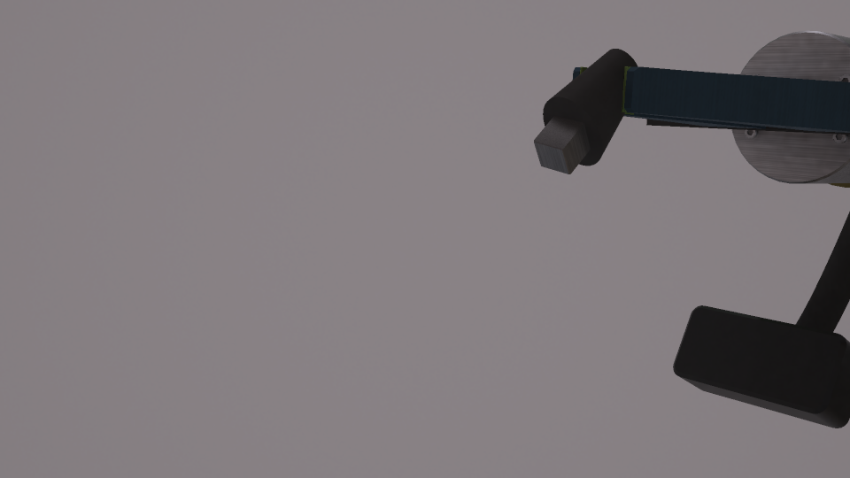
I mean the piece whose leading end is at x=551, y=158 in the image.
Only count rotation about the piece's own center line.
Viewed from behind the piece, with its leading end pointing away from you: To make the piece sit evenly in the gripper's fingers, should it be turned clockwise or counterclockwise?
clockwise
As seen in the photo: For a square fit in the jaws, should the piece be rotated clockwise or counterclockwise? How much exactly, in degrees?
counterclockwise, 13°
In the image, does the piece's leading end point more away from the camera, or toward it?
toward
